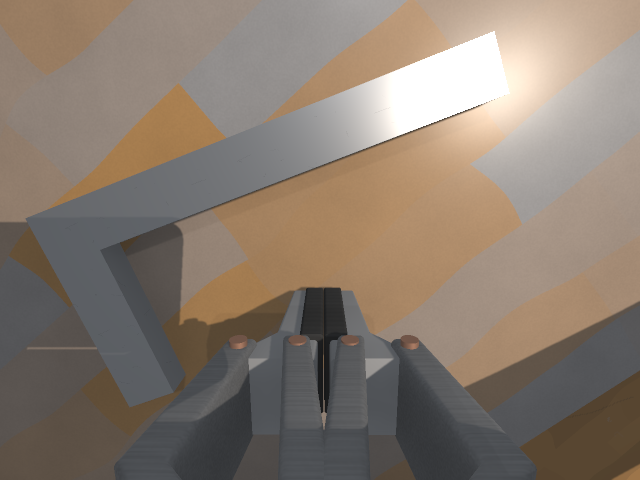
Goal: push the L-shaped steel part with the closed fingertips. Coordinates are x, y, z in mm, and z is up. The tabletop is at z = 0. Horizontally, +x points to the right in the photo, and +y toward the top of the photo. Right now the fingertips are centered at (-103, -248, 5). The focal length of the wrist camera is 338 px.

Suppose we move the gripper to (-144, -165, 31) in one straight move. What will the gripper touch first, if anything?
Nothing

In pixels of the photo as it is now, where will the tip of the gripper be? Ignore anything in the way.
(171, 66)

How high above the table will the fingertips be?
31 mm
